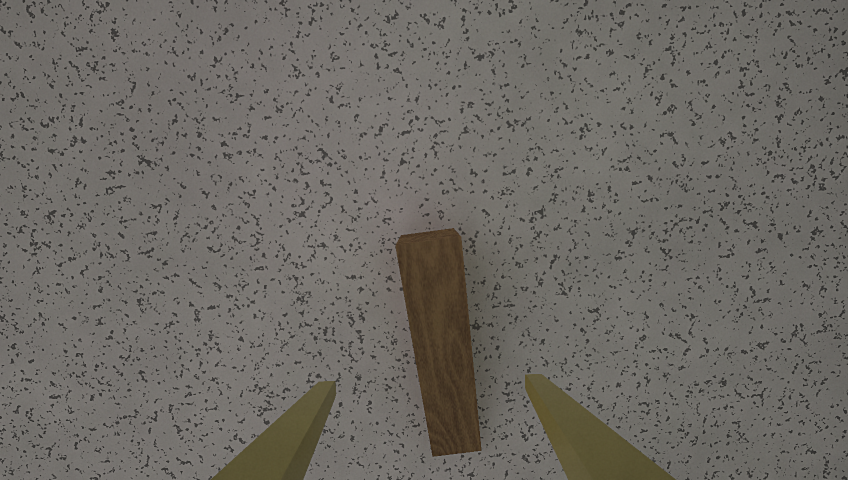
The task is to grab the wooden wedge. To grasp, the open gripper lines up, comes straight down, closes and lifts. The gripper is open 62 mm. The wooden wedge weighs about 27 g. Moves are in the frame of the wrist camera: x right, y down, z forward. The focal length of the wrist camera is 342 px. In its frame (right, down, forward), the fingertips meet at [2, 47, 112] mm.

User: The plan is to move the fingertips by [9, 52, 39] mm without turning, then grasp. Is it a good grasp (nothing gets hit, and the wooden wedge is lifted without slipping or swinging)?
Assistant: No

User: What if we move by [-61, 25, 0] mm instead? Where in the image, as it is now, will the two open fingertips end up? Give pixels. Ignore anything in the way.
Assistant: [150, 463] and [339, 457]

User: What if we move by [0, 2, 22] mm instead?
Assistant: [350, 368] and [508, 362]

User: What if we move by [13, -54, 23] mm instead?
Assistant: [384, 225] and [541, 220]
